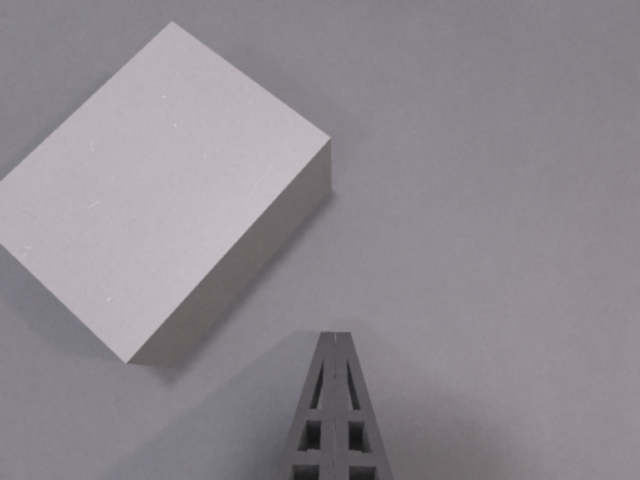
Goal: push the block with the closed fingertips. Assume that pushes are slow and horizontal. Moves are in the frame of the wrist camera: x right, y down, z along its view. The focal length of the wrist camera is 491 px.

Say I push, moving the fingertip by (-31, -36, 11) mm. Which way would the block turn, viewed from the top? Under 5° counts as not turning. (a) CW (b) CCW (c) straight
b

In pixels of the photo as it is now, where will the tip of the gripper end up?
(206, 184)
